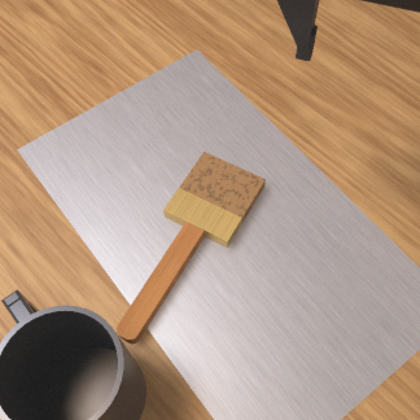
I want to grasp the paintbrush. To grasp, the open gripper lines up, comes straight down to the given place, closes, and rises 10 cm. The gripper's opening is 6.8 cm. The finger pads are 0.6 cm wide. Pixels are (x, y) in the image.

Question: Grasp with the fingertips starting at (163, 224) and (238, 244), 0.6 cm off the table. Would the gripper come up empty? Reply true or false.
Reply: false
